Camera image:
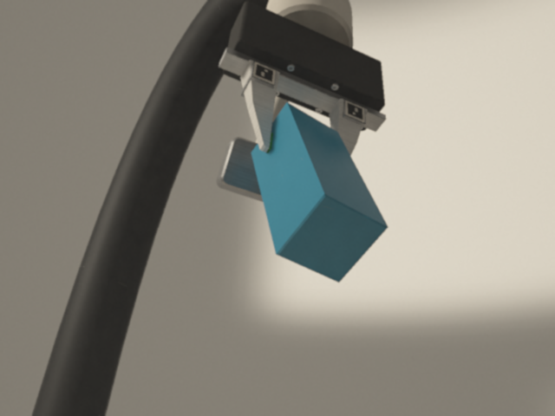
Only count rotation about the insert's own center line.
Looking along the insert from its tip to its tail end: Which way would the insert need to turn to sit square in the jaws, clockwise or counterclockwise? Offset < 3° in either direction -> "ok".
counterclockwise

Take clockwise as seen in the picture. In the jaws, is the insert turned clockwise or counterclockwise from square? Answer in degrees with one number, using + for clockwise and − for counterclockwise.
9

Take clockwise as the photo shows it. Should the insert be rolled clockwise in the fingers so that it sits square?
no

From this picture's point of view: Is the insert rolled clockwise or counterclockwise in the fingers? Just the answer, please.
clockwise
